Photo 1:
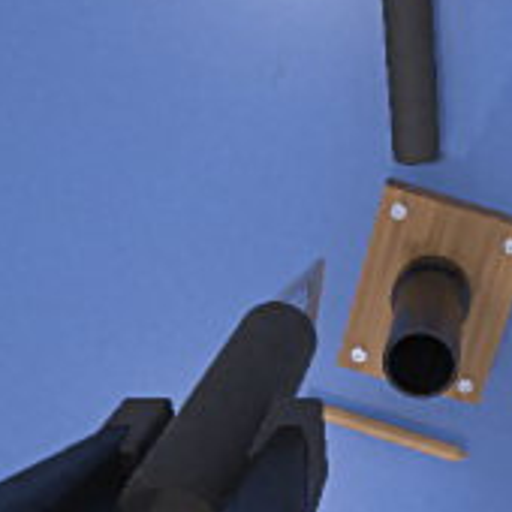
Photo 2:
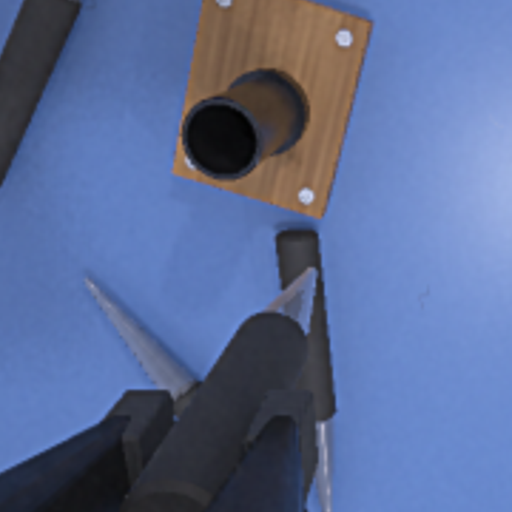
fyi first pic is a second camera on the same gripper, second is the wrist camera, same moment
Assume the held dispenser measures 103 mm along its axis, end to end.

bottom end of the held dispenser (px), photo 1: (320, 262)
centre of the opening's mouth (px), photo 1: (420, 364)
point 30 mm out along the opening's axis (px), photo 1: (411, 421)
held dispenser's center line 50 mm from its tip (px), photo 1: (271, 351)
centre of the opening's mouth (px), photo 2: (221, 140)
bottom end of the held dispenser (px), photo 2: (312, 272)
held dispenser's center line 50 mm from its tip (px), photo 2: (265, 358)
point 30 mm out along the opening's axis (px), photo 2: (181, 164)
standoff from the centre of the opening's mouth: 10 mm
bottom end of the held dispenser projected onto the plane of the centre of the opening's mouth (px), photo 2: (318, 259)
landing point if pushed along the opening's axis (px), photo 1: (328, 249)
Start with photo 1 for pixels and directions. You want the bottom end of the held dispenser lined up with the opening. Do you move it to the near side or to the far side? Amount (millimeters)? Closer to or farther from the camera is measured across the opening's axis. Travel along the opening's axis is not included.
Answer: far side, 19 mm
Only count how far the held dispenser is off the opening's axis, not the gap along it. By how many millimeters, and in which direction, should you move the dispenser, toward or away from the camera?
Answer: 19 mm away from the camera
